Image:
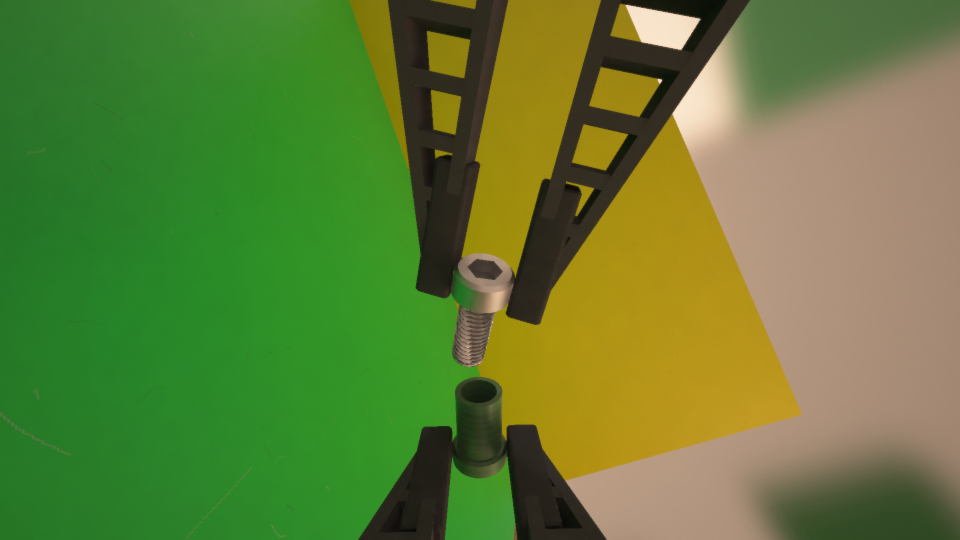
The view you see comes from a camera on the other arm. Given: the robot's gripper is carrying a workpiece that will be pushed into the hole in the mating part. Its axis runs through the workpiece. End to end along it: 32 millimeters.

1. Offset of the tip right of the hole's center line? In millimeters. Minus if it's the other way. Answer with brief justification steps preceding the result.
Tip at (467, 354), hole at (478, 391)
Gap along the axis ≈ 6.9 mm
Pushed straight in, it lands at (468, 374)
Its miss has a component of 10.0 px left
Scale that way ≈ 3.39 px/mm
Offset = 10.0 / 3.39 = 2.9 mm
=> -2.9

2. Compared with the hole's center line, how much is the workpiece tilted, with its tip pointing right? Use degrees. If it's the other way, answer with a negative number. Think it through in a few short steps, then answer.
Tip at (467, 354)
30 mm back along its center line: (483, 276)
If it were straight, that would be at (465, 258)
The difference has a component of 17.7 px right
At about 3.81 px/mm, that's 17.7 / 3.81 = 4.6 mm
Its back end leans asin(4.6 / 30) = 9° that way, so its tip points left
=> -9

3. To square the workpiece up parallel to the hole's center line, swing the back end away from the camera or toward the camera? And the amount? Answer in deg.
away, 18°

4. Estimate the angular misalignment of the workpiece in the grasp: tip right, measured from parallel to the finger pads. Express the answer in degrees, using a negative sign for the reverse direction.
0

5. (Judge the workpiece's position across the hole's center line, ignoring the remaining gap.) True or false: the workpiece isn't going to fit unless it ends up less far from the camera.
True

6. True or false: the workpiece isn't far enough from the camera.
False
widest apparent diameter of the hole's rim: 36 px
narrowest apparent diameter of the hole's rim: 23 px
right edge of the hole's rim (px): (496, 390)
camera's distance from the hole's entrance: 11.0 cm
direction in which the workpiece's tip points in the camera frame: [-0.15, 0.79, 0.59]
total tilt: 20°
